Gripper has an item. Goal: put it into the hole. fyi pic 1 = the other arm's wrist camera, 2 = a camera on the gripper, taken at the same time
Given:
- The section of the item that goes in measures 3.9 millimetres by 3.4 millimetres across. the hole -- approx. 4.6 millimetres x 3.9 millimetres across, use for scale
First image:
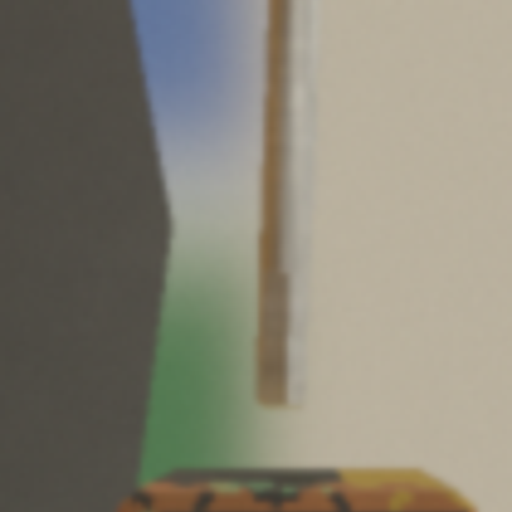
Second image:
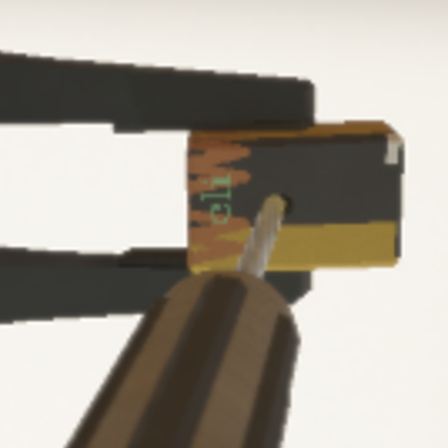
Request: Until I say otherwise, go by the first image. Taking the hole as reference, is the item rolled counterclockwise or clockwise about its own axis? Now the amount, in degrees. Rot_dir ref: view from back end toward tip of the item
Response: Hard to tell from this view: somewhere between 44° clockwise and 8° clockwise. A closer look or another angle would help.

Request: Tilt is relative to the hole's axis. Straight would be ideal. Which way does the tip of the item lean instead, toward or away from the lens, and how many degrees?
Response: Away from the lens, 7°

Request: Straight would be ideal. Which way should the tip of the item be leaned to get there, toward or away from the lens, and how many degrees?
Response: Toward the lens, 7°
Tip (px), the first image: (280, 404)
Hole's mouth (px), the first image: (295, 479)
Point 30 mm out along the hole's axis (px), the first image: (295, 88)
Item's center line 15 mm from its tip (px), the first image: (287, 204)
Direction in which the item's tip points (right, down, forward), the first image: [-0.04, 1.00, 0.00]
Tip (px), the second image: (274, 205)
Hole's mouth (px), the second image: (281, 206)
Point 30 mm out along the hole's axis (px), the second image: (291, 236)
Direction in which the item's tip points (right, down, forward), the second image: [0.23, -0.39, 0.89]
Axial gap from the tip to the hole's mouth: 5.7 mm
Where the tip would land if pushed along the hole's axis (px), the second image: (273, 200)
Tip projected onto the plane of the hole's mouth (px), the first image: (280, 480)

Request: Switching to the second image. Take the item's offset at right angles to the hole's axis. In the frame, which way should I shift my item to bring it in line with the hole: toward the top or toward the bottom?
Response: bottom
